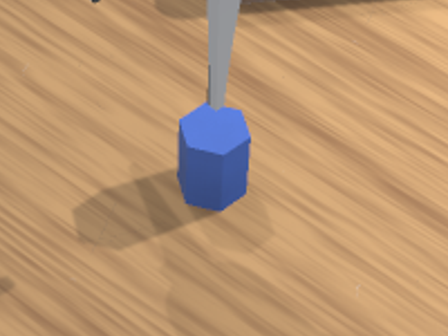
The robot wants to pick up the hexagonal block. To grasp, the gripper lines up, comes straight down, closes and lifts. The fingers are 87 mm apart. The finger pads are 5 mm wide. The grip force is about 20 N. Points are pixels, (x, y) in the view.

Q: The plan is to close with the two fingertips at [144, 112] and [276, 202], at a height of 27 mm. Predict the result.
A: It's held firmly, and lifts cleanly.
